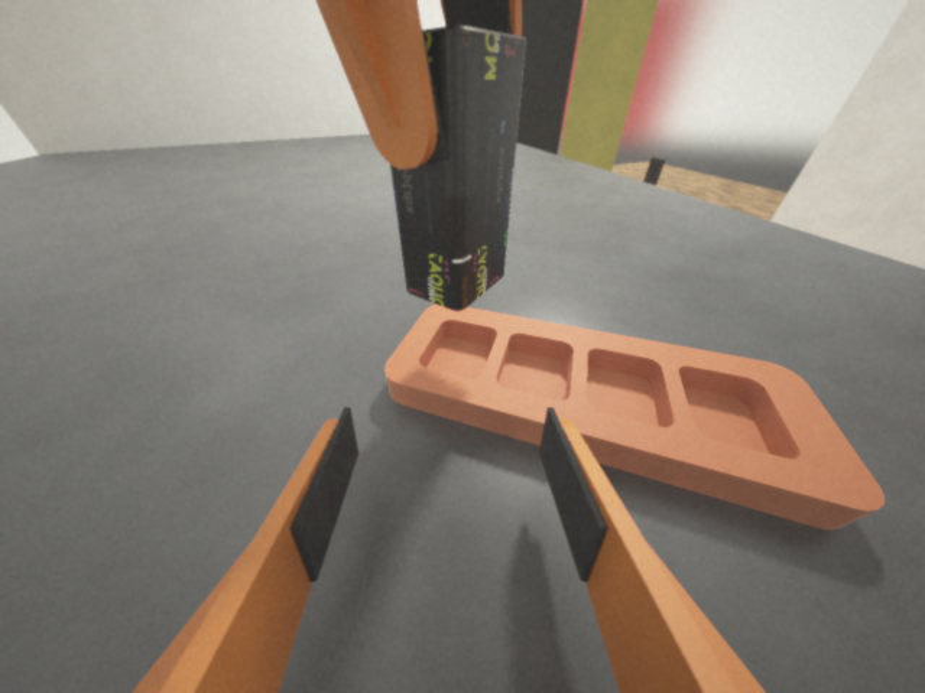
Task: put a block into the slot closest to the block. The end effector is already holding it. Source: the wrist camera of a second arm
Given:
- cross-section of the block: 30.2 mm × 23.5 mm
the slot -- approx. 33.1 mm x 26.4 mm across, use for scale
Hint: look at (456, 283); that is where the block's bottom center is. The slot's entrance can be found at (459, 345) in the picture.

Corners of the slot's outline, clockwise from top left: (444, 318), (499, 328), (479, 381), (414, 365)
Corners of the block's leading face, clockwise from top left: (405, 292), (454, 260), (504, 275), (459, 313)
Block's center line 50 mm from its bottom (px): (454, 107)
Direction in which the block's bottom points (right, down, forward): [0.03, 0.78, 0.63]
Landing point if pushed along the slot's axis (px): (457, 350)
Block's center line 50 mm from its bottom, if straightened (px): (454, 107)

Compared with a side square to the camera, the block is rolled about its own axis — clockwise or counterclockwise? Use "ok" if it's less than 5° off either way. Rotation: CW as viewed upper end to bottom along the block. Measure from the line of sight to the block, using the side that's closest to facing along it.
Clockwise

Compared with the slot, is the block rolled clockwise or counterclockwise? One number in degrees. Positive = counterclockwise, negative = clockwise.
-16

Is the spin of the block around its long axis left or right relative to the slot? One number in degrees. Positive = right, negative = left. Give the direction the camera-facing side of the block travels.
-16

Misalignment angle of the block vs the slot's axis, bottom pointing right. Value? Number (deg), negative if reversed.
0
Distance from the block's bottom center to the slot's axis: 3 mm
